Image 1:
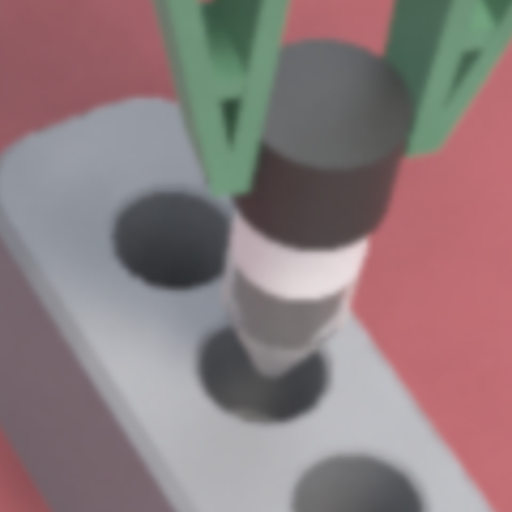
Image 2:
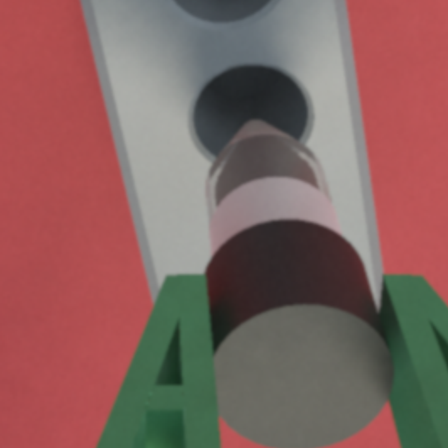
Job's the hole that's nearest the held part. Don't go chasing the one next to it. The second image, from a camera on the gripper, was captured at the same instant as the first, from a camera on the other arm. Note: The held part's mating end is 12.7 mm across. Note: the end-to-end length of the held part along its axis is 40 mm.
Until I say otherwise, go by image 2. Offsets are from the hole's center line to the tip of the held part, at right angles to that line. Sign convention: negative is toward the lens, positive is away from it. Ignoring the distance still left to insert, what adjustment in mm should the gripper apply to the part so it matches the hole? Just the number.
-0.9
